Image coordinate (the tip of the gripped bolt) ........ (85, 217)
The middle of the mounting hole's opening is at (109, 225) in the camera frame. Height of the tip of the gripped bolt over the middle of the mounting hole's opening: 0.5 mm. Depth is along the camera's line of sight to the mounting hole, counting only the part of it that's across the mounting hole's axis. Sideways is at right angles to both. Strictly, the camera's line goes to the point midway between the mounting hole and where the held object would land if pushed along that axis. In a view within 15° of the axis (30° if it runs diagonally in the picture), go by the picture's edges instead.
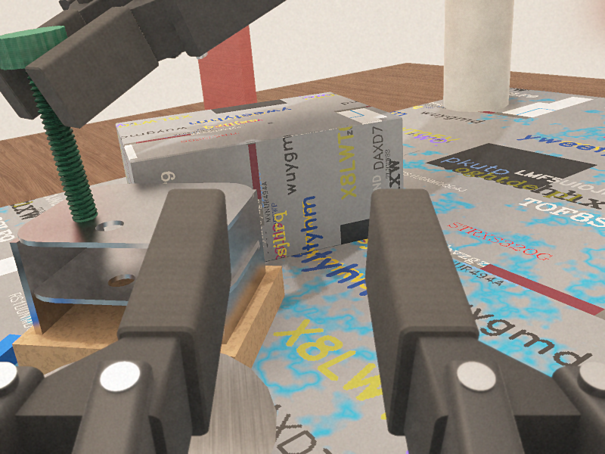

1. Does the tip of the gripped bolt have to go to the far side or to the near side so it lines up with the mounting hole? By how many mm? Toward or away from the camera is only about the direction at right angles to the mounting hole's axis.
Near side, 13.5 mm

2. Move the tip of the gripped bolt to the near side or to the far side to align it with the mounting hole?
Near side

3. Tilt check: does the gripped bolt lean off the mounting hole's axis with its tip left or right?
Right

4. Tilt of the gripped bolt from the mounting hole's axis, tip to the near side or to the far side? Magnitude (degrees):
Far side, 2.1 degrees

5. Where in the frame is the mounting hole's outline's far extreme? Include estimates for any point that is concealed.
(108, 221)

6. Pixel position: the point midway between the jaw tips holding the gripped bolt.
(28, 96)

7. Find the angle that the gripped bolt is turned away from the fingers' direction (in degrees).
71.1 degrees

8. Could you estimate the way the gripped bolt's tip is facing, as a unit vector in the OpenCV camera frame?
[0.13, 0.90, 0.43]

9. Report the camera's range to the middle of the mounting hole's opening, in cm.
23.4 cm

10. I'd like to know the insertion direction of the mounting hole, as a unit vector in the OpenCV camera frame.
[0.08, 0.92, 0.38]

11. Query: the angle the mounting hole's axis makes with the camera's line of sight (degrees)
70.3 degrees

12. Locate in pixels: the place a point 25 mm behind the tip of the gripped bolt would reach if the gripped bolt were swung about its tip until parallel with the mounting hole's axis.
(71, 155)

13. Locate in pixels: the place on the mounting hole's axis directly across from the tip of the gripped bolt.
(109, 224)

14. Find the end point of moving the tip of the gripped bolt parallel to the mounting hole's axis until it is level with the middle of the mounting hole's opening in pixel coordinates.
(86, 218)
